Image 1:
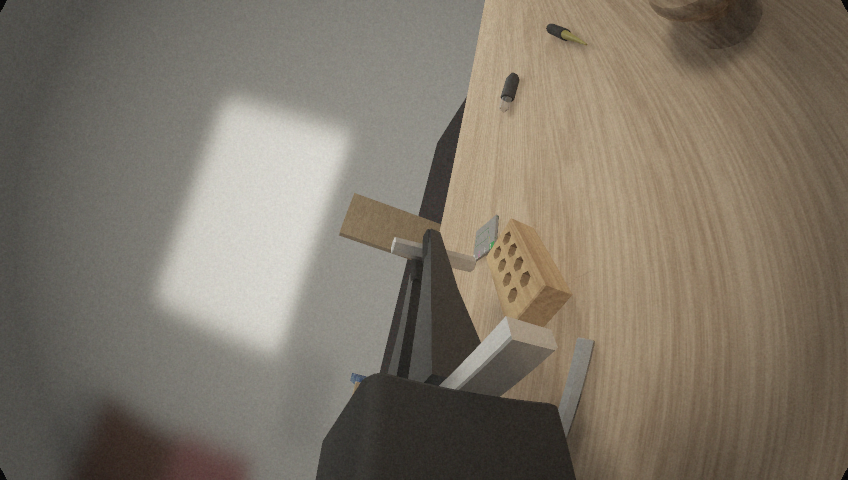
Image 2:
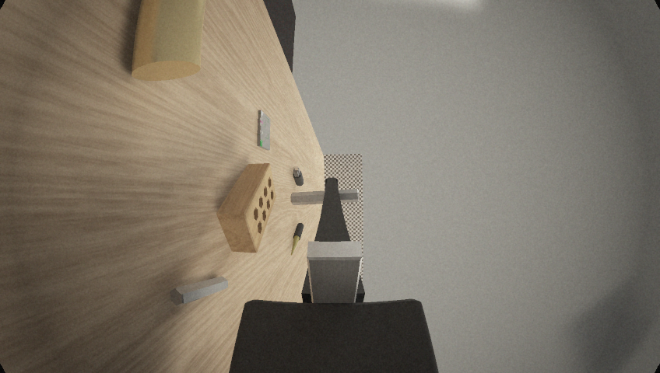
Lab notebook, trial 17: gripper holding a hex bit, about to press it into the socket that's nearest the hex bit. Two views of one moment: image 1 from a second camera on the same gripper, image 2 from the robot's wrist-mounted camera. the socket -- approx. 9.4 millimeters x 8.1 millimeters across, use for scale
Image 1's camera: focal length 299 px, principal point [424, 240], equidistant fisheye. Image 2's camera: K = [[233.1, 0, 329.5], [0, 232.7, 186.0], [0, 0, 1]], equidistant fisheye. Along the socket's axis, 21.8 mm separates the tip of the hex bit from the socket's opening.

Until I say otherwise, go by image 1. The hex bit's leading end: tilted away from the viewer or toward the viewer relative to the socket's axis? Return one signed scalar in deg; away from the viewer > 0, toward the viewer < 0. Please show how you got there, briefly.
If it were straight, the hex bit would be seen about 67° from end-on
It's seen about 67° from end-on
Its tail end leans 67 - 67 = 0°
Answer: 0

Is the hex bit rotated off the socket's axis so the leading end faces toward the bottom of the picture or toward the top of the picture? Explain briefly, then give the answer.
Leading end at [473, 264]
30 mm back along its center line: [421, 252]
If it were straight, that would be at [423, 247]
The difference has a component of 5.0 px toward the bottom of the picture
At about 1.91 px/mm, that's 5.0 / 1.91 = 2.6 mm
Its tail end leans asin(2.6 / 30) = 5° that way, so its leading end points toward the top of the picture
Answer: up

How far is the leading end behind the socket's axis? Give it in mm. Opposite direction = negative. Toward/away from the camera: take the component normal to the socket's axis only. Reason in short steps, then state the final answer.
Image 1: leading end at [473, 264], socket at [507, 279]
Image 2: leading end at [291, 198], socket at [261, 202]
Let g be the gap along the axis, d the offset away from image 1's camera, and s the offset downward in image 1
s ≈ -1.7 mm
In image 1 it looks 20.3 mm out along the axis: 0.86 g + 0.51 d = 20.3
In image 2 it looks -2.1 mm across the axis (down is positive): -0.93 d - 0.38 s = -2.1
Solving: g = 21.9 mm, d = 3.0 mm
Answer: +3.0
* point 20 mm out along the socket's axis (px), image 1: [477, 269]
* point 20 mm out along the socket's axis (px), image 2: [288, 201]
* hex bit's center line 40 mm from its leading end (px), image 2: [349, 195]
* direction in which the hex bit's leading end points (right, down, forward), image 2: [-0.99, 0.06, 0.11]
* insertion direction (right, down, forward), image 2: [-1.00, 0.02, 0.03]
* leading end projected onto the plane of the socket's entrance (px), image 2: [262, 199]
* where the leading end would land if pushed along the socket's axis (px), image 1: [505, 275]
